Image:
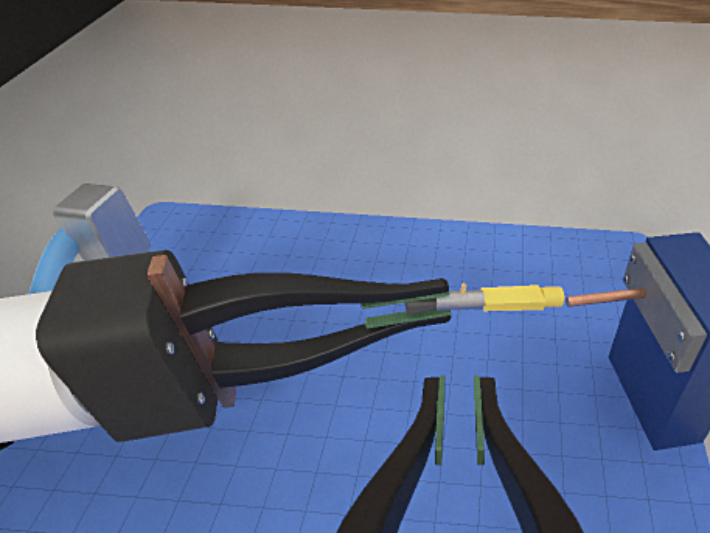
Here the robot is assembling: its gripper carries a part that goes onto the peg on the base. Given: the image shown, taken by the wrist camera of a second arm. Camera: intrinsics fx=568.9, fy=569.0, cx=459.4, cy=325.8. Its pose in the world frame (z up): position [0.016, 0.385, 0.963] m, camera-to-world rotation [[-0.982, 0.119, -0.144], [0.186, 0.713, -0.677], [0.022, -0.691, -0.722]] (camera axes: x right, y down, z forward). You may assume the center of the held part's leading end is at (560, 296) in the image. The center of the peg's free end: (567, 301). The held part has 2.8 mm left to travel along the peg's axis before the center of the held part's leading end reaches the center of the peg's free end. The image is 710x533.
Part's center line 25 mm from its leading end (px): (512, 298)
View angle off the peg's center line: 71°
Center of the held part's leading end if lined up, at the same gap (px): (561, 302)
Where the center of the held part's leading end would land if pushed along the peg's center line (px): (566, 296)
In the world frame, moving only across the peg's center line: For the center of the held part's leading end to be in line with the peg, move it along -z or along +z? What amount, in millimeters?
-z, 1.3 mm
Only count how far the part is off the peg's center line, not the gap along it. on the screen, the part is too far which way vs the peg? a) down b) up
b
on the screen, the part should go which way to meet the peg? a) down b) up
a
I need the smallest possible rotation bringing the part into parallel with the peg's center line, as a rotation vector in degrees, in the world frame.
[0, 6, 0]
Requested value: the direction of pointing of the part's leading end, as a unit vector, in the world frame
[-0.99, 0.00, -0.11]
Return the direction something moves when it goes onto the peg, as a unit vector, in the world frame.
[-1.00, 0.00, 0.00]
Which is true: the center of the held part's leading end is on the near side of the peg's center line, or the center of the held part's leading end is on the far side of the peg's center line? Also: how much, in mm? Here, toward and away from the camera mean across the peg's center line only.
Hard to tell from this view: probably between 6.0 mm to the near side and 4.0 mm to the far side. I'd look again from closer, or from another side.
